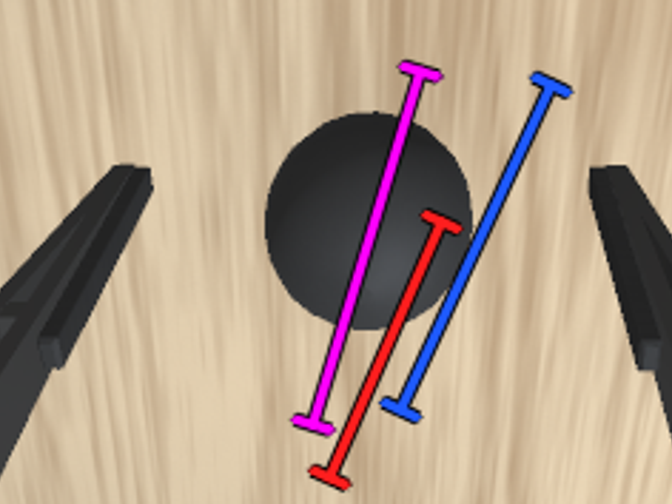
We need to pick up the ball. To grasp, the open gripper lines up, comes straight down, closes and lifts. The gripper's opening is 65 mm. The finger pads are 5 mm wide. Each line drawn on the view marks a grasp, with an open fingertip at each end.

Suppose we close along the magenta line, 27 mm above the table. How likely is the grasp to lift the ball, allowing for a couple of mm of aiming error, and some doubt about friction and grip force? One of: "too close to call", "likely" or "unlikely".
unlikely
